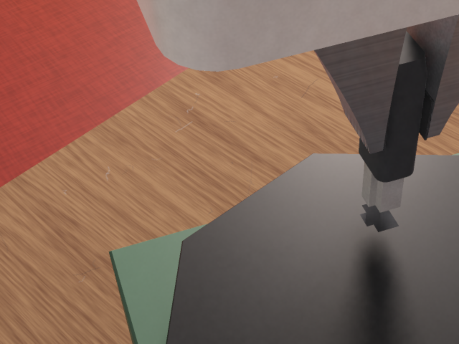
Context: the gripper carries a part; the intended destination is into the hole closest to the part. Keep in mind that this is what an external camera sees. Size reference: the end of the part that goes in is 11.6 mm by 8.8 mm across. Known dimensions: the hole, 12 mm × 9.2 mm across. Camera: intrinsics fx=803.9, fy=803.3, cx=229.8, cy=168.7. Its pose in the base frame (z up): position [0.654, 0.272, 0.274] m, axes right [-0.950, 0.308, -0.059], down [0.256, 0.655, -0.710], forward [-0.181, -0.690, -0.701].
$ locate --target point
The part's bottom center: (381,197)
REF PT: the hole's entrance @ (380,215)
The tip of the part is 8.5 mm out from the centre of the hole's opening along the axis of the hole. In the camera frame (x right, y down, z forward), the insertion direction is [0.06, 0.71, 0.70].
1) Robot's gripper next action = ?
It's lined up and straight, so push it straight in.

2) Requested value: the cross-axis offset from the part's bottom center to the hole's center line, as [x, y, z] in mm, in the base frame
[-0.2, 0.0, 0.0]

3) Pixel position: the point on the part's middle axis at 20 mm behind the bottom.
(386,149)

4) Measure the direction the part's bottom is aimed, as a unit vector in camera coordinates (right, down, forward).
[0.06, 0.71, 0.70]

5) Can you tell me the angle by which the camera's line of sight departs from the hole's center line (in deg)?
42

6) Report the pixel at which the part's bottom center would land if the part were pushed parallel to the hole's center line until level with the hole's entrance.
(379,215)

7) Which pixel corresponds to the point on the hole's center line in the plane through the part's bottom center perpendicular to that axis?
(382,196)
